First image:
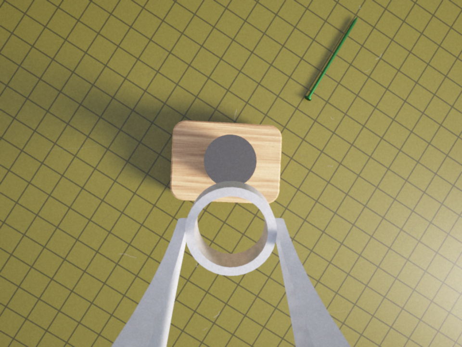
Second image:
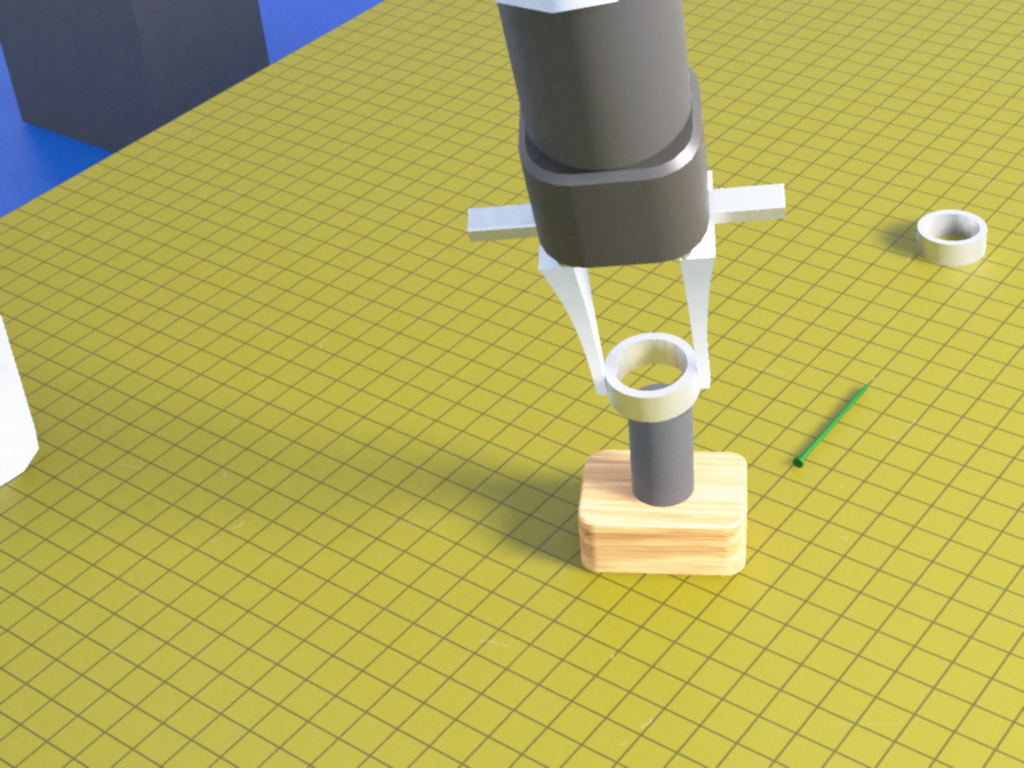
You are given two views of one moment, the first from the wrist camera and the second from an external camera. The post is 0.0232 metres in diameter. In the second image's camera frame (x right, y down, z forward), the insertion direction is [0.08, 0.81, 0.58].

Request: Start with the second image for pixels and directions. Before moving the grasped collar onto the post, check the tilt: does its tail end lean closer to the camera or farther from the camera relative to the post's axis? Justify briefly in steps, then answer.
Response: If it were straight, the grasped collar would be seen about 54° from end-on
It's seen about 45° from end-on
Its tail end leans 54 - 45 = 9° closer to the camera, so its leading end points farther from the camera
Answer: closer
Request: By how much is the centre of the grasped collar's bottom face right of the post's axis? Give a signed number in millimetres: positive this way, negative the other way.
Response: -1.9
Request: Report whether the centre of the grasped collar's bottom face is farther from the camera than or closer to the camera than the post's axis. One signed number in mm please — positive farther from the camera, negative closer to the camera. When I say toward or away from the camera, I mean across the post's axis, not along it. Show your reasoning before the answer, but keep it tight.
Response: Leading end at (653, 389), post at (659, 402)
Gap along the axis ≈ 22.8 mm
Pushed straight on, it lands at (656, 442)
Its miss has a component of 40.0 px closer to the camera
Scale that way ≈ 1.73 px/mm
Offset = 40.0 / 1.73 = 23.1 mm
Answer: -23.1
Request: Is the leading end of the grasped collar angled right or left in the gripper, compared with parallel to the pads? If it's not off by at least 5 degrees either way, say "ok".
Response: ok
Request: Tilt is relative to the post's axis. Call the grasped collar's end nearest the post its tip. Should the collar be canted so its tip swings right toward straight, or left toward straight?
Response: Left
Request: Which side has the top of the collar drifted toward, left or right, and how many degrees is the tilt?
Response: Left, 3°
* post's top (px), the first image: (230, 160)
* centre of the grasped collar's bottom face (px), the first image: (230, 221)
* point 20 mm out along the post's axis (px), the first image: (233, 159)
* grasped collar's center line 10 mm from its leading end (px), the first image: (230, 230)
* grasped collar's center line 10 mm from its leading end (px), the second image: (650, 368)
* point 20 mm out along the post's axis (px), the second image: (657, 356)
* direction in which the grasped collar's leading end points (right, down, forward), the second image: [0.15, 0.71, 0.69]
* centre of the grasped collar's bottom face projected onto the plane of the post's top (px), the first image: (228, 214)
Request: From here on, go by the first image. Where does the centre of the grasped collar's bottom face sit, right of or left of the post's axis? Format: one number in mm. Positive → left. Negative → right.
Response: 0.9
